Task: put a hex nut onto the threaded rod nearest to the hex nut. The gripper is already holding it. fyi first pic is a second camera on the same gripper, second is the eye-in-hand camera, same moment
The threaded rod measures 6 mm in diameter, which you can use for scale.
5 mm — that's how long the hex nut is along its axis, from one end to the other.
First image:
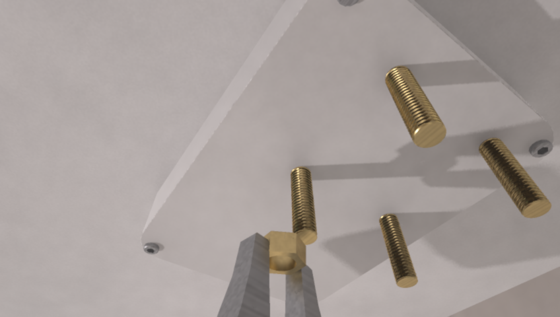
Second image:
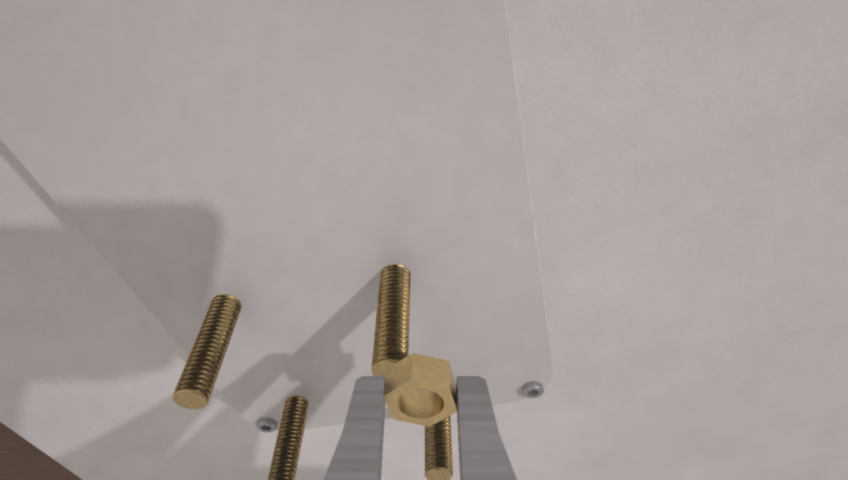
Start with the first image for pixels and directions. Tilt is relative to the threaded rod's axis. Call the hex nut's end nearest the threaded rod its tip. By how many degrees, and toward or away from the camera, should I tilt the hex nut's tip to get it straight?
4.0 degrees, away from the camera.

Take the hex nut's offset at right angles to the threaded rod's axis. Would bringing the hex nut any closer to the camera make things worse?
Yes

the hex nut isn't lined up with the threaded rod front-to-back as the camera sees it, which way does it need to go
back, away from the camera

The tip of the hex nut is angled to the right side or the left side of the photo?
It is angled to the right side.

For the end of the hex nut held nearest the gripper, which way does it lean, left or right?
left

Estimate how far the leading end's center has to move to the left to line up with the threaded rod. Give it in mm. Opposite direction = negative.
-5.4

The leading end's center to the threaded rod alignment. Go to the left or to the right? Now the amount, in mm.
5.4 mm right
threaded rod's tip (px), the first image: [305, 238]
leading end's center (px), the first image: [281, 242]
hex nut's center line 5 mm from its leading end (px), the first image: [280, 263]
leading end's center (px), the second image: [421, 375]
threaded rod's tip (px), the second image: [389, 372]
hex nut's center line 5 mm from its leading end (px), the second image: [420, 403]
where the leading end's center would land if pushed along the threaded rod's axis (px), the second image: [421, 361]
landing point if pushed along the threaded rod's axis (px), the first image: [281, 233]
